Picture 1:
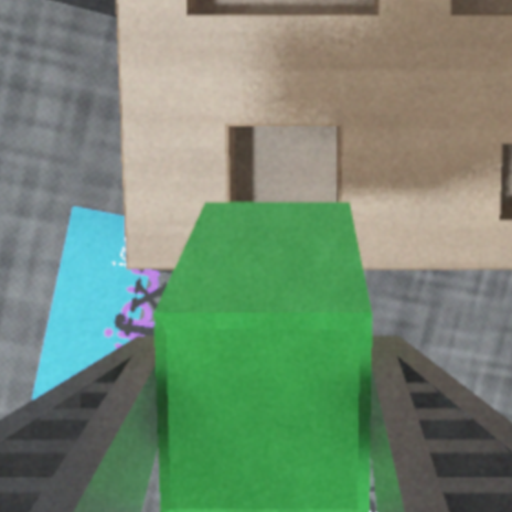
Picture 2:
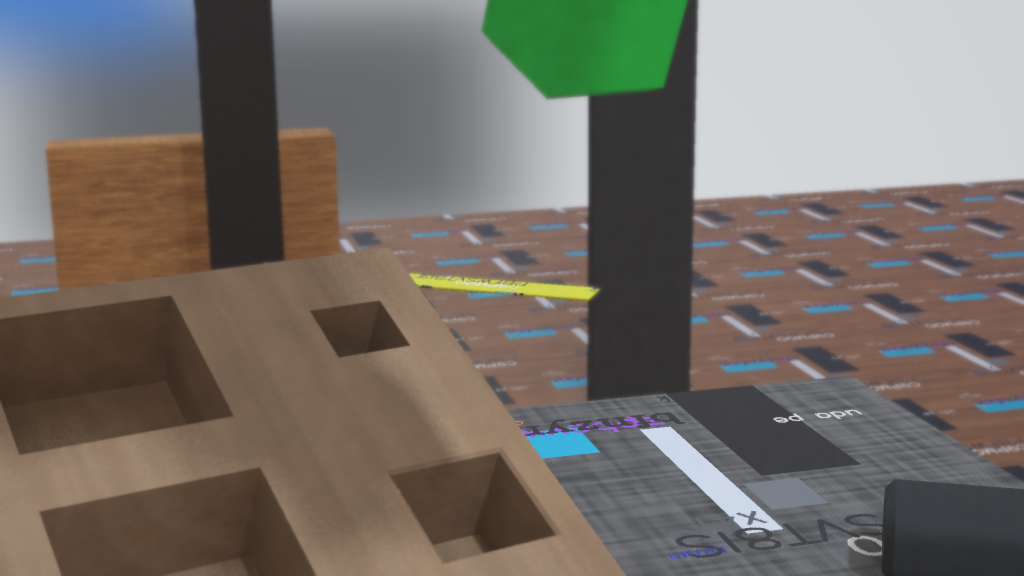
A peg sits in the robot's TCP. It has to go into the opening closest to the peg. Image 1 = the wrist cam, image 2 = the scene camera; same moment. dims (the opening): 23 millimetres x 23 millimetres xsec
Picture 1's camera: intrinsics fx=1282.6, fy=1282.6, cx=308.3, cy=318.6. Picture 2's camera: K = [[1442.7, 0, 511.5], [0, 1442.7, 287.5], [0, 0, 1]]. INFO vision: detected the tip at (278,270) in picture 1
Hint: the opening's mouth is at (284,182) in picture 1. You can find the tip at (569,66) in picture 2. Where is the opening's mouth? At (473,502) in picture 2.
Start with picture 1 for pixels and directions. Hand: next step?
It's lined up and straight, so guide it straight in.
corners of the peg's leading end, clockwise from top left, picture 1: (214,208), (340,208), (340,330), (216,330)
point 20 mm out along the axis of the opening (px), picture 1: (282,197)
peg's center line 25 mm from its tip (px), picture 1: (273,314)
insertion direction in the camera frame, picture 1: [0.00, -0.25, 0.97]
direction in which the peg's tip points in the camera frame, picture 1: [0.00, -0.25, 0.97]
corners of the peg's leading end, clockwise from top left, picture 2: (490,41), (590,35), (650,91), (547,99)
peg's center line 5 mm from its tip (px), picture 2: (576,35)
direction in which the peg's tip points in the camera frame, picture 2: [-0.19, 0.81, 0.56]
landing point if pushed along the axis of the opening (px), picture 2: (467,500)
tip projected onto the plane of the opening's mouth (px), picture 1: (287,178)
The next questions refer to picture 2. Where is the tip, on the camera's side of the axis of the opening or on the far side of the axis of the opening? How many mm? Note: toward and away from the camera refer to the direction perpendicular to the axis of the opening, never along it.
0.2 mm to the far side
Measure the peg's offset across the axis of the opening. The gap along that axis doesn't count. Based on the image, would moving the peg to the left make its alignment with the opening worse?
Yes
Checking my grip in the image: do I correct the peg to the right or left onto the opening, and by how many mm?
Right, 1.1 mm
